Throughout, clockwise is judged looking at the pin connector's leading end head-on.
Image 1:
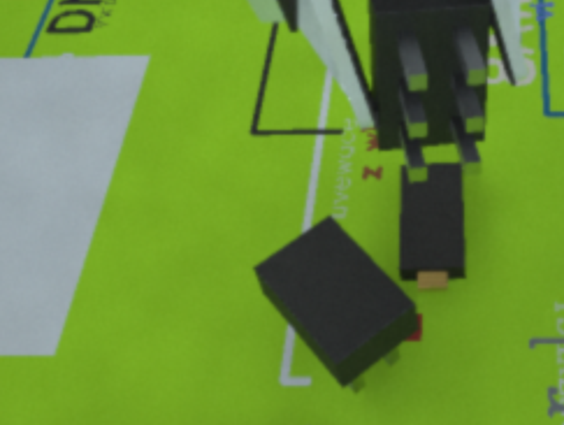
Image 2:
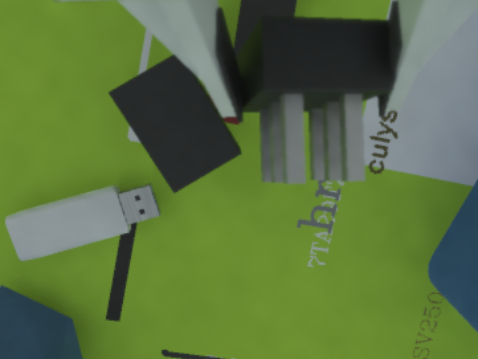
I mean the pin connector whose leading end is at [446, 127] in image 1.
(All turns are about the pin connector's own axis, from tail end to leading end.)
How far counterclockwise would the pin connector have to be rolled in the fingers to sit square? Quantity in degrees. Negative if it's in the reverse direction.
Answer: 15
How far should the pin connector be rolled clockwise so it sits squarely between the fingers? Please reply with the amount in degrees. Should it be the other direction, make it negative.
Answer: -15
